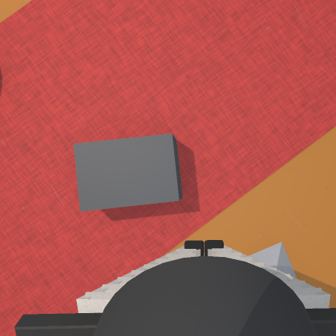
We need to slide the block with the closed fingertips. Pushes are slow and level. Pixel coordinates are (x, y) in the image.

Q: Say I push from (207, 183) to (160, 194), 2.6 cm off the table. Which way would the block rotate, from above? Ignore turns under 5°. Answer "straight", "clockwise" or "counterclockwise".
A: clockwise
